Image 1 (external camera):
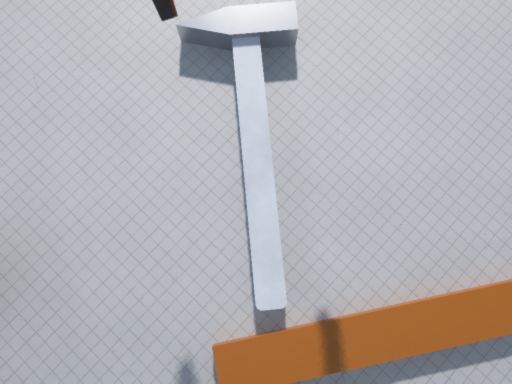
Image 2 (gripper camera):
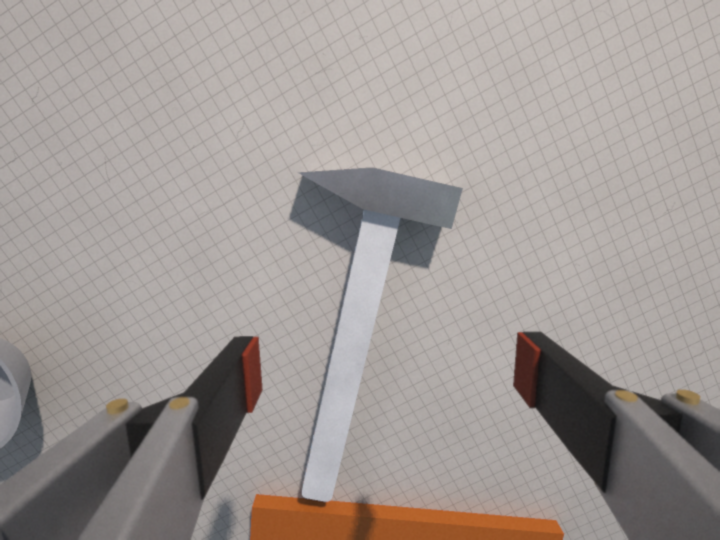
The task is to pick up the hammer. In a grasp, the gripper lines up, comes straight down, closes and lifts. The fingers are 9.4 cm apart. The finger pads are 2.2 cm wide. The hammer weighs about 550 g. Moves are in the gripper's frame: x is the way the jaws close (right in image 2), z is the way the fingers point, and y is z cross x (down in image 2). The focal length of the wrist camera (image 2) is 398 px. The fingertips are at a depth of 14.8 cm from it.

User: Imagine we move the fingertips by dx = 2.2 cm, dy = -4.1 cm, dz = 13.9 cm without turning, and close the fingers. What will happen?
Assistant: It's held firmly, and lifts cleanly.
